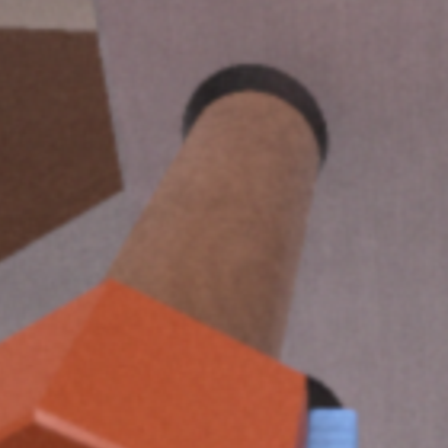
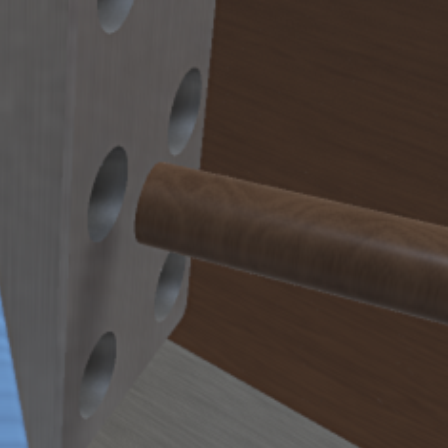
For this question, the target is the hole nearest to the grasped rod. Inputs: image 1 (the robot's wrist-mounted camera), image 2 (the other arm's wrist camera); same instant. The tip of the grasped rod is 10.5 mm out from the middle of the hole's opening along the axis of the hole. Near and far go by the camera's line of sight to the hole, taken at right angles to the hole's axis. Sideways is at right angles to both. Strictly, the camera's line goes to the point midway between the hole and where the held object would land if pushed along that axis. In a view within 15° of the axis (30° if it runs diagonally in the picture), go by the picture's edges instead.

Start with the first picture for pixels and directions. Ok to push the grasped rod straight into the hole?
Yes. It's lined up and straight, so guide it straight in.
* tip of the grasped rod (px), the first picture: (254, 157)
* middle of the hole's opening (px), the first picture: (255, 138)
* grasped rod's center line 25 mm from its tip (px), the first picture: (232, 213)
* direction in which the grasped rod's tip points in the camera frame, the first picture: [-0.02, -0.51, 0.86]
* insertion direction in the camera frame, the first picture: [-0.02, -0.51, 0.86]
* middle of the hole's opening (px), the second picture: (108, 194)
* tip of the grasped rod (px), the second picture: (151, 203)
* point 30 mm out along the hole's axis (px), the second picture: (230, 225)
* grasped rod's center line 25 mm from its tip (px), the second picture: (256, 228)
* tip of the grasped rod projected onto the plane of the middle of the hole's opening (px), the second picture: (109, 192)
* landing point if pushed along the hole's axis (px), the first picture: (261, 138)

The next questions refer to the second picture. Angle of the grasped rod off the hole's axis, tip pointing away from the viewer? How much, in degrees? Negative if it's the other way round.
0

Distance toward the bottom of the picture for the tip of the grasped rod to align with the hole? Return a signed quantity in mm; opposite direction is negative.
0.5
